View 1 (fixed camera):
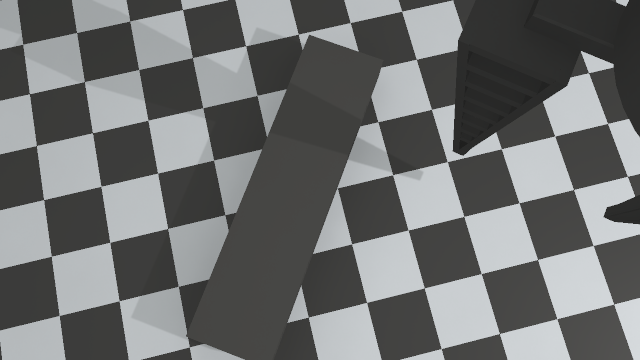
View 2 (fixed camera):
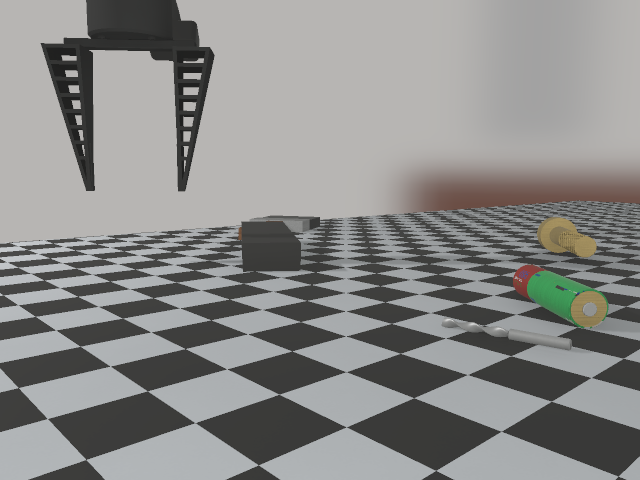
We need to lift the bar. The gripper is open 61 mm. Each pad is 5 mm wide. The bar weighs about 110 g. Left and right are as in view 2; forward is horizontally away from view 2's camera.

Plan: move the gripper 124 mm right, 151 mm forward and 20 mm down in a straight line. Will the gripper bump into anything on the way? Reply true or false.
false
